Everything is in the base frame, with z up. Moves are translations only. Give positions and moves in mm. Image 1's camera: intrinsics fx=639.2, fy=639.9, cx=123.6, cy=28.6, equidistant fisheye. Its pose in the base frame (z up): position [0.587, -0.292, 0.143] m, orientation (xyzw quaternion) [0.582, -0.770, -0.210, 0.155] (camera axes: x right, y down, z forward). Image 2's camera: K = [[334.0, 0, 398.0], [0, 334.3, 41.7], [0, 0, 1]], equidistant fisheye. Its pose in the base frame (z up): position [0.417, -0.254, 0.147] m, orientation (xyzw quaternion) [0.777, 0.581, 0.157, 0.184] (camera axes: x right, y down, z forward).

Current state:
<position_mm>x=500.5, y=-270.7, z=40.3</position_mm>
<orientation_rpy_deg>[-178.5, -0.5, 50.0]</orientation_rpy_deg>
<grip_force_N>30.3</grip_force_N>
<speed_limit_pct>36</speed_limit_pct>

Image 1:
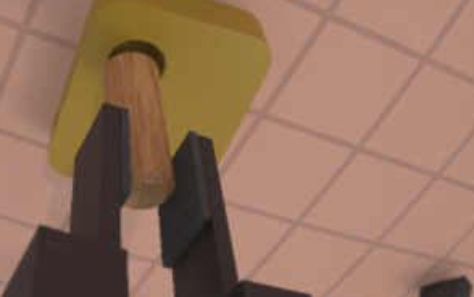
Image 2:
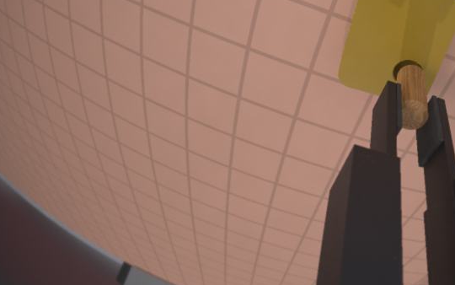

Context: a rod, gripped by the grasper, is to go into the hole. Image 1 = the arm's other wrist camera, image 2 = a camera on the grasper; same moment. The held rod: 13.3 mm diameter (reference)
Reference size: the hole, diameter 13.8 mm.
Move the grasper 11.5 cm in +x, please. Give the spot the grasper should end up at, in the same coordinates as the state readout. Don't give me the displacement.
x=615.5, y=-270.7, z=40.3
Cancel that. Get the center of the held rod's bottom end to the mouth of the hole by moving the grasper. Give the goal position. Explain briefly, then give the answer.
Now at x=500.5, y=-270.7, z=40.3
Move by x=-1.0, y=-1.4, z=-1.9
x: 500.5 - 1.0 = 499.5
y: -270.7 - 1.4 = -272.1
z: 40.3 - 1.9 = 38.4
So: x=499.5, y=-272.1, z=38.4
